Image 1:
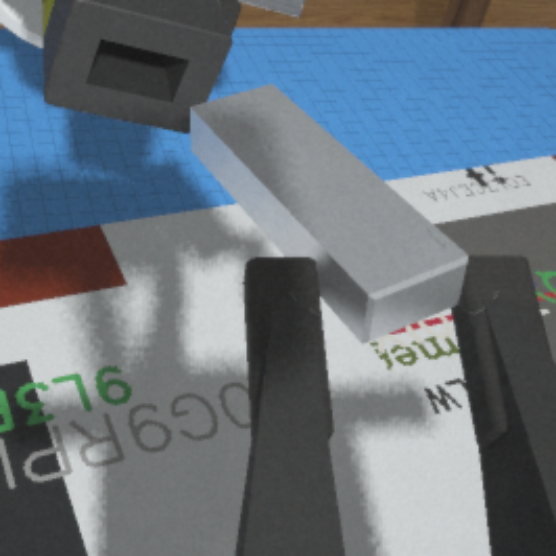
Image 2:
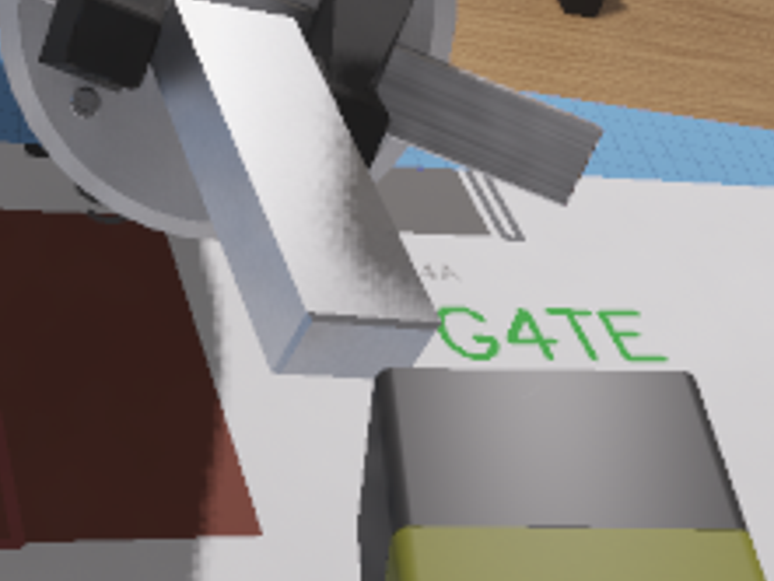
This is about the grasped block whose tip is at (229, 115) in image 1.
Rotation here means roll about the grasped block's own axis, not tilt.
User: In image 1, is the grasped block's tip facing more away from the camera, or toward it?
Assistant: Away
